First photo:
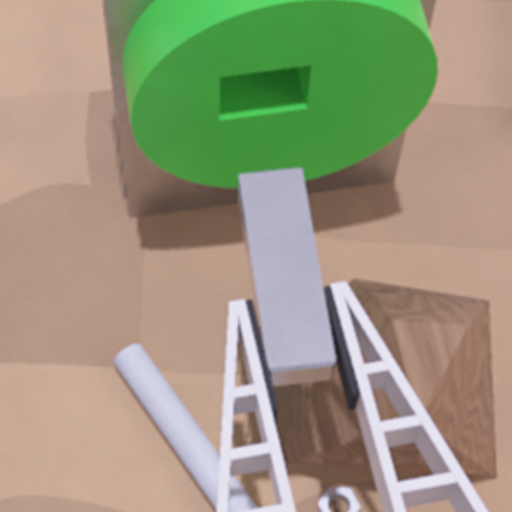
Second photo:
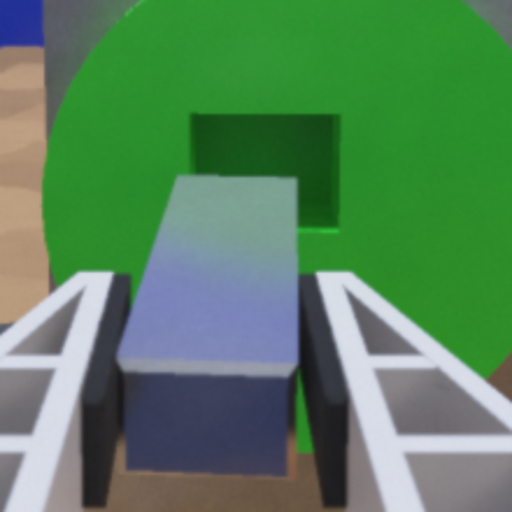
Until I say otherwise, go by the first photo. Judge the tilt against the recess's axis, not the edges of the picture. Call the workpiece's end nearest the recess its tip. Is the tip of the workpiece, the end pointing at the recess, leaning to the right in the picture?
Yes
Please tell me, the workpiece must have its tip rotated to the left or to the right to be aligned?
To the left.
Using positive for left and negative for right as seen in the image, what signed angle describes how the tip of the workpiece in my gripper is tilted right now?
-3°
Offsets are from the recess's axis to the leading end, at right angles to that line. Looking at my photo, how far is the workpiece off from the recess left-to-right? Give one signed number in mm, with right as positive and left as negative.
-3 mm
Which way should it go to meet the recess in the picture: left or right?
Right
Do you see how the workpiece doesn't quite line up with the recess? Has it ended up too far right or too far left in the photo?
It's ended up too far left.
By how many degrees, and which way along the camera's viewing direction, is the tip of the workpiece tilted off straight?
3° toward the camera
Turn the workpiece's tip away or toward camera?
away
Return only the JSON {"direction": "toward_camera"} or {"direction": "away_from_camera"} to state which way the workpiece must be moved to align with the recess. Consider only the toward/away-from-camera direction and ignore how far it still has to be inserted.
{"direction": "away_from_camera"}
